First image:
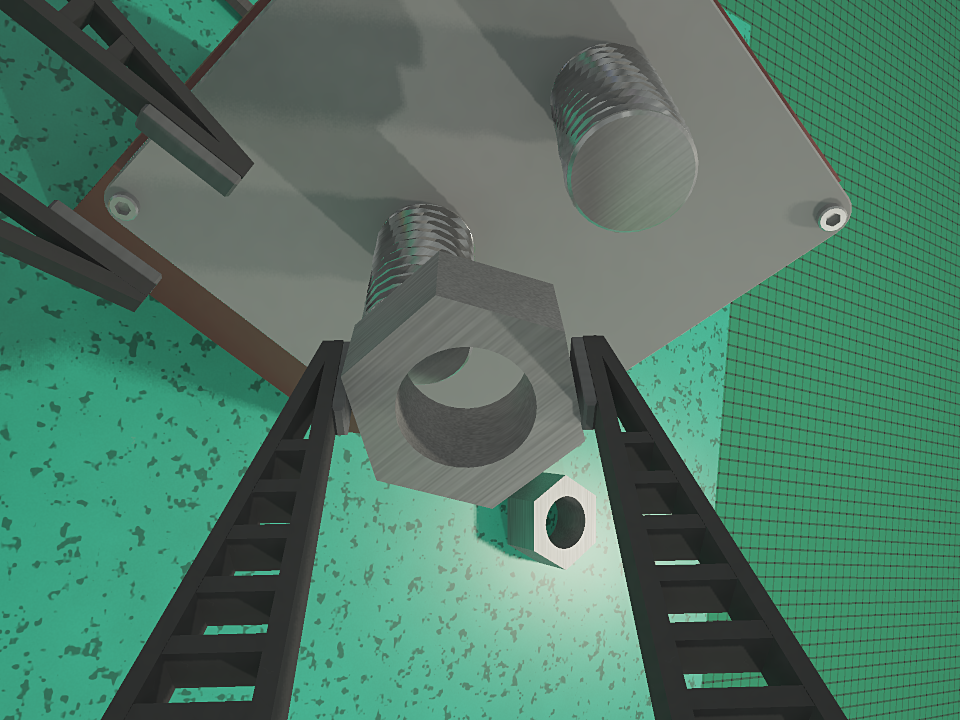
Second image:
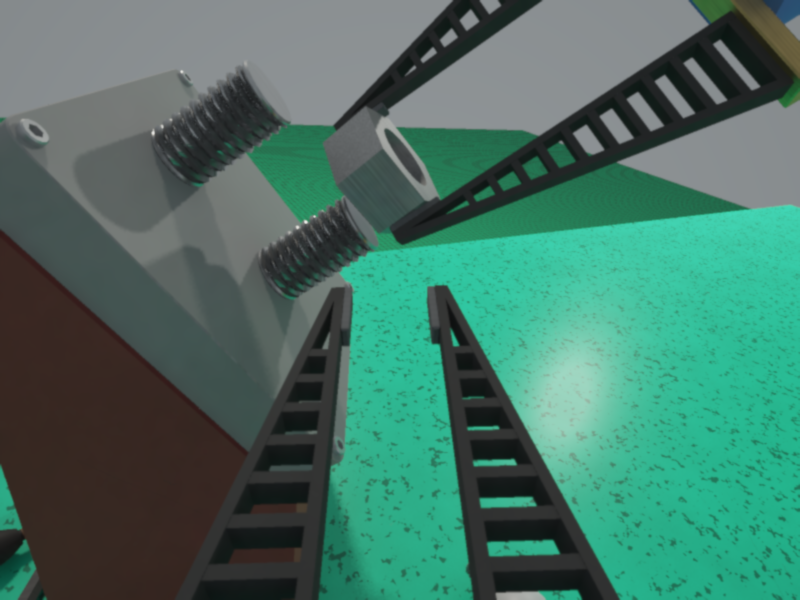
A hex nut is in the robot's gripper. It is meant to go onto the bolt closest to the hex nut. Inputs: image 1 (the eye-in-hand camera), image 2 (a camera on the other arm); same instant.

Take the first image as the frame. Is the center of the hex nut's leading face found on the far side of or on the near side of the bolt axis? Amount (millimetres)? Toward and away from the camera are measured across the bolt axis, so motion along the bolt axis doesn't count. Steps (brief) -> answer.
The first image: leading end at (465, 354), bolt at (416, 342)
The second image: leading end at (362, 190), bolt at (362, 221)
Let g be the gap along the axis, d the offset away from the first image's camera, and s the offset to the right in the first image
s ≈ 9.9 mm
In the first image it looks 1.4 mm out along the axis: 0.59 g + 0.81 d - 0.04 s = 1.4
In the second image it looks 6.3 mm out along the axis: 0.98 g + 0.18 d + 0.1 s = 6.3
Solving: g = 5.8 mm, d = -2.0 mm
=> Near side, 2.0 mm
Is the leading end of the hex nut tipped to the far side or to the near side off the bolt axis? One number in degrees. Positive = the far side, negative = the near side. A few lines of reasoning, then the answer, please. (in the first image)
Leading end at (465, 354)
20 mm back along its center line: (466, 408)
If it were straight, that would be at (464, 422)
The difference has a component of 13.0 px to the near side
At about 4.34 px/mm, that's 13.0 / 4.34 = 3.0 mm
Its back end leans asin(3.0 / 20) = 9° that way, so its leading end points to the far side
=> 9
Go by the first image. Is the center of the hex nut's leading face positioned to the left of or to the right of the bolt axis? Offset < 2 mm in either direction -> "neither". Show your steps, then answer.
Leading end at (465, 354), bolt at (416, 342)
Gap along the axis ≈ 5.7 mm
Pushed straight on, it lands at (466, 337)
Its miss has a component of 49.2 px right
Scale that way ≈ 4.97 px/mm
Offset = 49.2 / 4.97 = 9.9 mm
=> Right
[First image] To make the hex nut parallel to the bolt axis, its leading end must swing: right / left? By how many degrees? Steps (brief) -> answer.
Leading end at (465, 354)
20 mm back along its center line: (466, 408)
If it were straight, that would be at (464, 422)
The difference has a component of 0.2 px right
At about 5.71 px/mm, that's 0.2 / 5.71 = 0.0 mm
Its back end leans asin(0.0 / 20) = 0° that way
=> 0°
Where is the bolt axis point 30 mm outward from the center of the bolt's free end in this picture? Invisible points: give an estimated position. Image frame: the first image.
(406, 444)
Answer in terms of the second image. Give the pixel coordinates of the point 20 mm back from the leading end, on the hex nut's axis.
(405, 157)
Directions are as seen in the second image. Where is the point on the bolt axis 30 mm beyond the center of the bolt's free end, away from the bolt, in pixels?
(431, 178)
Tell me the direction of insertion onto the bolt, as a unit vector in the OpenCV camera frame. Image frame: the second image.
[-0.85, 0.49, 0.22]
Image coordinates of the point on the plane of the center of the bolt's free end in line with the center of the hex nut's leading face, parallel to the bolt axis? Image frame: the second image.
(350, 198)
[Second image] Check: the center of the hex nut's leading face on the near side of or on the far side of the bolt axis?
Far side
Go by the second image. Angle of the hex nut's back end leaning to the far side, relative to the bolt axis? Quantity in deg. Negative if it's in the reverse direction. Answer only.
-7
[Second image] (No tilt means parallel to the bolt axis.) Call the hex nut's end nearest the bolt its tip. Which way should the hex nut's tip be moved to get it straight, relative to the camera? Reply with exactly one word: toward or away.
toward
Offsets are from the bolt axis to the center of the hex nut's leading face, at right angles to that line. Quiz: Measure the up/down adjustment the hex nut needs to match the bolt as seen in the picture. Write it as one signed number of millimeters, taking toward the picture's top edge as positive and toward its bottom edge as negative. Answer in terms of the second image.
-9.5 mm
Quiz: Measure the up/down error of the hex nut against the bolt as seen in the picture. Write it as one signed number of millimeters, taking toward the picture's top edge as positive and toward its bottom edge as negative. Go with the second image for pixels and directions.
+9.5 mm
